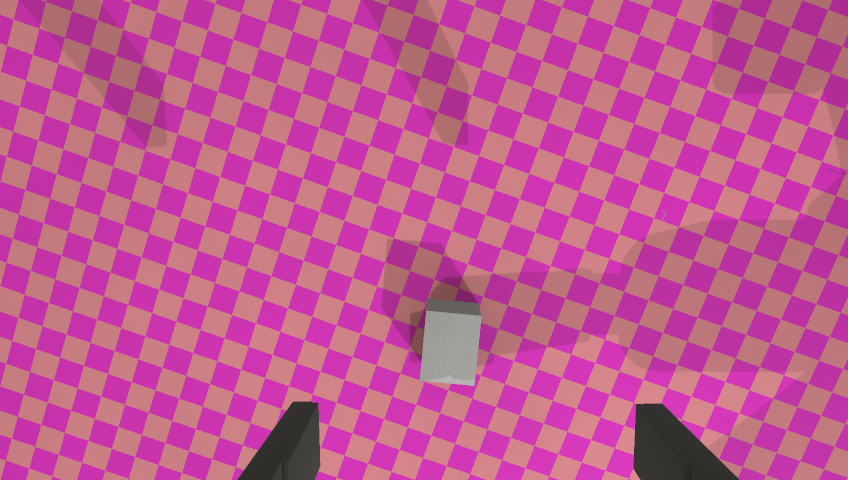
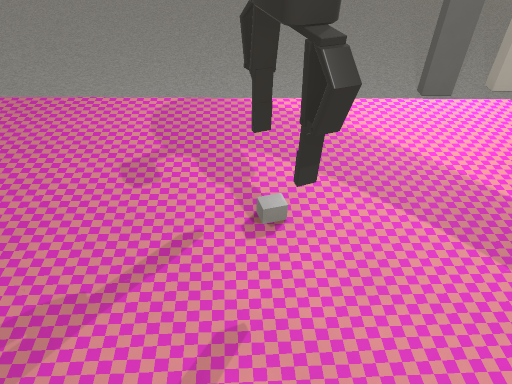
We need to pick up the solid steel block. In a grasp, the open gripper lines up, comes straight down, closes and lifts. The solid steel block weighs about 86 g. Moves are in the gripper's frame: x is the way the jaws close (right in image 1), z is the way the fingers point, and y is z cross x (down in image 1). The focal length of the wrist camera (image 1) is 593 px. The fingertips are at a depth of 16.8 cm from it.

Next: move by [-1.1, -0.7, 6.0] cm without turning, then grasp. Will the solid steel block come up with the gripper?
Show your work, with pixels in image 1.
Open fingertips: [321, 346] and [553, 346]
Their height above the table: 1.2 cm
Way in: clear.
The fingers overlap it by 0.8 cm from their tips.
Width at the pads: 1.9 cm
Once gripped, the pads press on it head-on.
Weight: about 86 g
Center of mass: [449, 340], 0.2 cm horizontally from the middle of where it's gripped
The pads can hold that.
Answer: Yes.

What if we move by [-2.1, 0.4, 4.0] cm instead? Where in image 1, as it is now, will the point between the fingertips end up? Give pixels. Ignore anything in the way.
[408, 393]

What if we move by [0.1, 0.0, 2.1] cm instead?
[473, 405]

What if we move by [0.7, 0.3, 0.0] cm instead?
[500, 445]

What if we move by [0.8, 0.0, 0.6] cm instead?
[502, 425]

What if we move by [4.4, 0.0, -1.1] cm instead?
[646, 455]

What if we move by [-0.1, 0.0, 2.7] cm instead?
[466, 398]
